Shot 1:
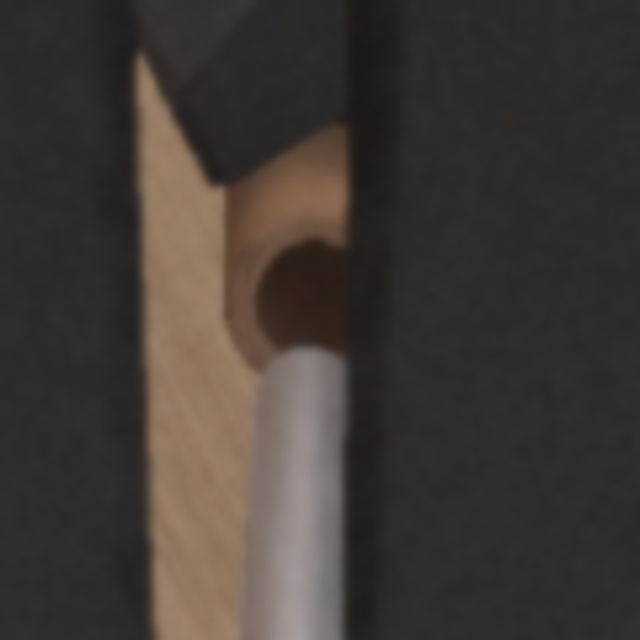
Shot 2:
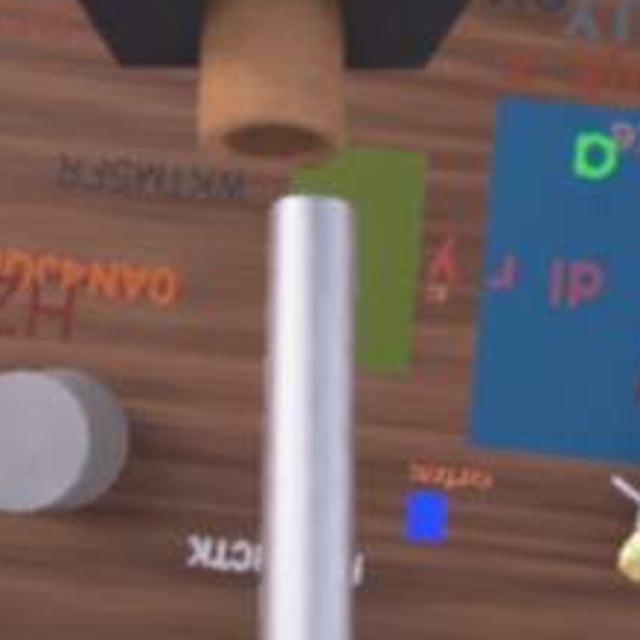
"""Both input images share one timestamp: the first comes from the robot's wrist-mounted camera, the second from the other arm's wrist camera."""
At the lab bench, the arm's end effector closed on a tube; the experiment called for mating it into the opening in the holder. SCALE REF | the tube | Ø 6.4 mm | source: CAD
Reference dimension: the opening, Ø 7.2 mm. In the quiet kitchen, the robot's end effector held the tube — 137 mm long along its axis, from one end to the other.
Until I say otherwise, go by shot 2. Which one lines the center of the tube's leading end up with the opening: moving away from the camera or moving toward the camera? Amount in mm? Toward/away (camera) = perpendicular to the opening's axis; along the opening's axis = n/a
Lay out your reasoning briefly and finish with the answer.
Shot 2: tip at (312, 210), opening at (271, 147)
Shot 1: tip at (307, 402), opening at (313, 306)
Let g be the gap along the axis, d the offset away from shot 2's camera, and s the offset to the right in shot 2
s ≈ 3.0 mm
In shot 2 it looks 4.7 mm out along the axis: 0.92 g + 0.4 d - 0.01 s = 4.7
In shot 1 it looks -0.6 mm across the axis (right is positive): -0.91 d + 0.42 s = -0.6
Solving: g = 4.3 mm, d = 2.0 mm
Answer: 2.0 mm toward
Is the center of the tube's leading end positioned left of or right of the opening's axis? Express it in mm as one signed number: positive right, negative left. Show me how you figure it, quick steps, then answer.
Tip at (312, 210), opening at (271, 147)
Gap along the axis ≈ 4.3 mm
Pushed straight in, it lands at (312, 157)
Its miss has a component of 40.9 px right
Scale that way ≈ 13.46 px/mm
Offset = 40.9 / 13.46 = 3.0 mm
Answer: 3.0
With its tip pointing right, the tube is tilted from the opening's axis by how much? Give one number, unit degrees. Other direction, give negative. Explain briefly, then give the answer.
Tip at (312, 210)
20 mm back along its center line: (308, 482)
If it were straight, that would be at (313, 480)
The difference has a component of 5.2 px left
At about 14.43 px/mm, that's 5.2 / 14.43 = 0.4 mm
Its tail end leans asin(0.4 / 20) = 1° that way, so its tip points right
Answer: 1
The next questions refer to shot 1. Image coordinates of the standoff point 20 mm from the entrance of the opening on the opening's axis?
(319, 476)
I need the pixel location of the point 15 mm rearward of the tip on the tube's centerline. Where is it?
(301, 531)
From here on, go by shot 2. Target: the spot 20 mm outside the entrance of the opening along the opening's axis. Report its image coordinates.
(269, 413)
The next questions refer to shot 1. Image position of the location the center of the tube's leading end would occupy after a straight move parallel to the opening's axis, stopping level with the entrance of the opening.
(306, 367)
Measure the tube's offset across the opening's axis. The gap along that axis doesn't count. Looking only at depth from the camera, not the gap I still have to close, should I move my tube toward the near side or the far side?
Toward the near side.
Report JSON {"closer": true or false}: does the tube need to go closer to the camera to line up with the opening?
{"closer": true}
